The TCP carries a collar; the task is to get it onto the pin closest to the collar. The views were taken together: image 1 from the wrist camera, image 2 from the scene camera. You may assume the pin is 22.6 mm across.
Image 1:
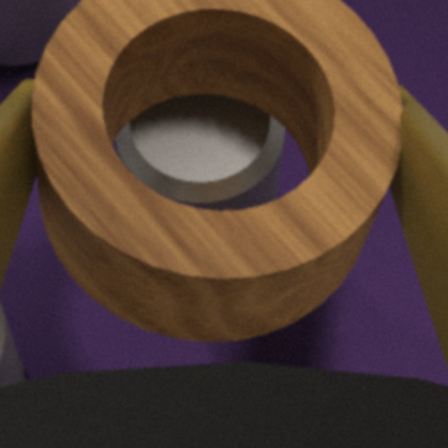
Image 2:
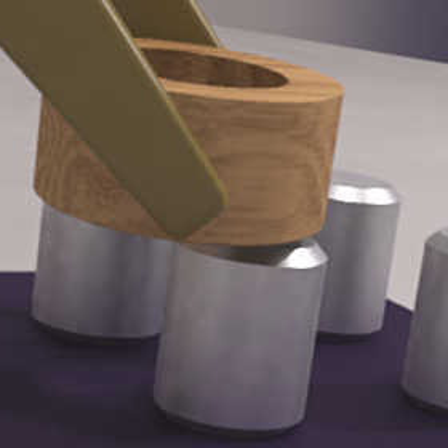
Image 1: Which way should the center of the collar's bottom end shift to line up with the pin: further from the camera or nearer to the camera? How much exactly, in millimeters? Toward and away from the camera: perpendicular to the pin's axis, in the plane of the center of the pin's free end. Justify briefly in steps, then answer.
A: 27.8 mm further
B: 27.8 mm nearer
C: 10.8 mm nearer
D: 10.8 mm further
Image 1: bottom at (206, 183), pin at (199, 118)
Image 2: bottom at (179, 203), pin at (252, 233)
Let g be the gap along the axis, d the offset away from image 1's camera, and s the offset to the right in image 1
s ≈ 1.0 mm
In image 1 it looks -8.2 mm out along the axis: 0.48 g + 0.88 d - 0.01 s = -8.2
In image 2 it looks 2.8 mm out along the axis: 0.98 g - 0.03 d - 0.19 s = 2.8
Solving: g = 2.7 mm, d = -10.8 mm
=> D

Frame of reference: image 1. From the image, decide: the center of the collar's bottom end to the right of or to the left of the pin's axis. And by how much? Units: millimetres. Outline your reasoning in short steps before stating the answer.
Bottom at (206, 183), pin at (199, 118)
Gap along the axis ≈ 2.8 mm
Pushed straight on, it lands at (206, 193)
Its miss has a component of 8.0 px to the right
Scale that way ≈ 7.74 px/mm
Offset = 8.0 / 7.74 = 1.0 mm
=> Right, 1.0 mm

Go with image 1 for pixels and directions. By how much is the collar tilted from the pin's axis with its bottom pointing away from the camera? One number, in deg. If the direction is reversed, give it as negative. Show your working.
If it were straight, the collar would be seen about 26° from end-on
It's seen about 27° from end-on
Its top leans 27 - 26 = 1° further from the camera, so its bottom points nearer to the camera
=> -1

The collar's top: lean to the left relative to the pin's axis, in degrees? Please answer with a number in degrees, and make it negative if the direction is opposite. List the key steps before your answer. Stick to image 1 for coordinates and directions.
Bottom at (206, 183)
10 mm back along its center line: (212, 146)
If it were straight, that would be at (207, 146)
The difference has a component of 5.1 px to the right
At about 8.42 px/mm, that's 5.1 / 8.42 = 0.6 mm
Its top leans asin(0.6 / 10) = 3° that way, so its bottom points to the left
=> -3
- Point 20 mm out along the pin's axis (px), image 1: (200, 36)
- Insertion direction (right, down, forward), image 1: [-0.02, 0.48, 0.88]
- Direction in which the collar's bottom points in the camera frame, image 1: [-0.08, 0.49, 0.87]
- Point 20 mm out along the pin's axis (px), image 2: (271, 95)
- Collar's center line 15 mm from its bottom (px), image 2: (192, 100)
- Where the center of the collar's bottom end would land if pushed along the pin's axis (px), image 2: (177, 222)
